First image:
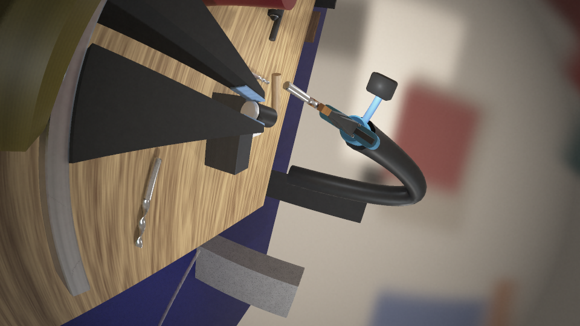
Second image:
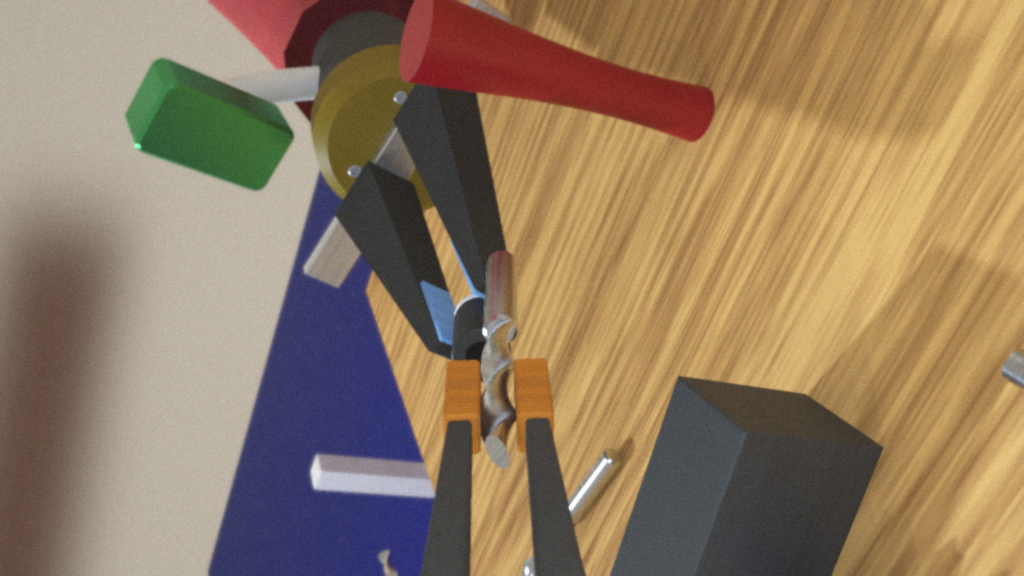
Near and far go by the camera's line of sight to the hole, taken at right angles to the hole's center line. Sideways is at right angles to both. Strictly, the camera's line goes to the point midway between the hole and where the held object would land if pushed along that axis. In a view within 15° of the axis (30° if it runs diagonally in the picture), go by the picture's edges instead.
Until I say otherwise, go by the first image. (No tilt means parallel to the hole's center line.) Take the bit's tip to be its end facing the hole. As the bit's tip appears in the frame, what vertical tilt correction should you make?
Tip tilted down
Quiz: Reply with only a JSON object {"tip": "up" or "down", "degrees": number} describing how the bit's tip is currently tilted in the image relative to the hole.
{"tip": "up", "degrees": 2}
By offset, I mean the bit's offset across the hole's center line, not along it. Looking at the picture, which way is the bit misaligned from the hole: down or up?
Up
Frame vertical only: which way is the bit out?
Toward the top
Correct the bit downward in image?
Yes
